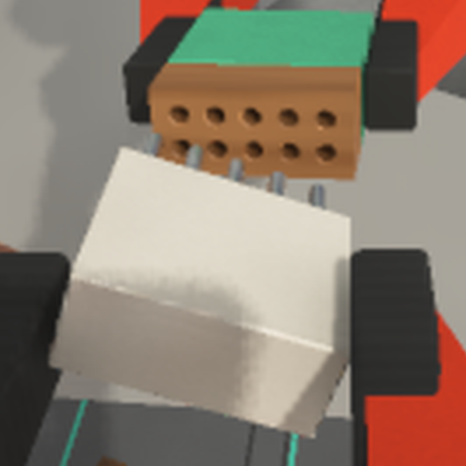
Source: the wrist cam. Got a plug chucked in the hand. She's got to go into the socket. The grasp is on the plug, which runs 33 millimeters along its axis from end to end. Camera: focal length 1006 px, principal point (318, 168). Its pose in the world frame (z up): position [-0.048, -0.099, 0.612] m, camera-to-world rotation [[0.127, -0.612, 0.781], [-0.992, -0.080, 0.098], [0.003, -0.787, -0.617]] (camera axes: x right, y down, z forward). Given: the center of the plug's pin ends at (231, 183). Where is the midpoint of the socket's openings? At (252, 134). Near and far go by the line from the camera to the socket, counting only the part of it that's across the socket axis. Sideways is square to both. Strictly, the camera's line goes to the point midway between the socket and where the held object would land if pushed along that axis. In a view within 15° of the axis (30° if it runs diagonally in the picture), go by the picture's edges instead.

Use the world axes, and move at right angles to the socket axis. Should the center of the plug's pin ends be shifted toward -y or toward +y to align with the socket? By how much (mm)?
0.8 mm +y
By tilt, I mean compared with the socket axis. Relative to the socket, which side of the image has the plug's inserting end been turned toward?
Left
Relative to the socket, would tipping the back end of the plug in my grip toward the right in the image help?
No
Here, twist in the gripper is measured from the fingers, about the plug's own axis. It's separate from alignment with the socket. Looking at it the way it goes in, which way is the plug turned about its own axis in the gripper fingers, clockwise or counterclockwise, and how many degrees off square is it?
21° clockwise
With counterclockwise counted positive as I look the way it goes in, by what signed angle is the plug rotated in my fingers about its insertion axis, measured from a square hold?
-21°
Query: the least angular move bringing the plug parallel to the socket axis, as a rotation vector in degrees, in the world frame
[-1, 2, -6]
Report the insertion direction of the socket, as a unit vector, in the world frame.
[0.98, 0.00, -0.19]
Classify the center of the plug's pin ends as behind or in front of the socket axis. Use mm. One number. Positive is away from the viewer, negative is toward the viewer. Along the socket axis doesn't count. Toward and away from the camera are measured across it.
-2.2
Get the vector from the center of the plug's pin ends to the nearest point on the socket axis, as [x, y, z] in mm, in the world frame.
[-0.4, 0.8, -2.0]
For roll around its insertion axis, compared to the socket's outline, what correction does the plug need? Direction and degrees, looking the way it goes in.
Counterclockwise 21°
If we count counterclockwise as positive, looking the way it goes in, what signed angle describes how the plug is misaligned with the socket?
-21°
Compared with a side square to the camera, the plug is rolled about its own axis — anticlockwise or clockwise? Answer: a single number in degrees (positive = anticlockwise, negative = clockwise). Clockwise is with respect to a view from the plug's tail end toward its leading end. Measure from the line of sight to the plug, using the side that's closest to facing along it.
-8
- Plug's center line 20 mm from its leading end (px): (213, 280)
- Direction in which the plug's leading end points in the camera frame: [0.02, -0.49, 0.87]
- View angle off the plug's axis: 31°
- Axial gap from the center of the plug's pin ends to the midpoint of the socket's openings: 18.1 mm
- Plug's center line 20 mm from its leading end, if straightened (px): (192, 273)
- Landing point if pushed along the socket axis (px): (257, 121)
